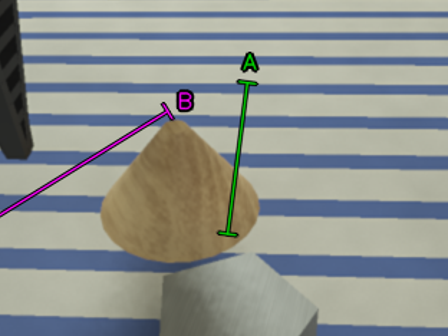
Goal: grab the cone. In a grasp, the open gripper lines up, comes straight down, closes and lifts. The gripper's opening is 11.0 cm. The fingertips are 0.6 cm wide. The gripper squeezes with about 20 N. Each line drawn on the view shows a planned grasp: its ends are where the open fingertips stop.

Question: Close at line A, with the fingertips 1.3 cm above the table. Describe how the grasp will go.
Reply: A finger catches its edge, and pushes it aside.
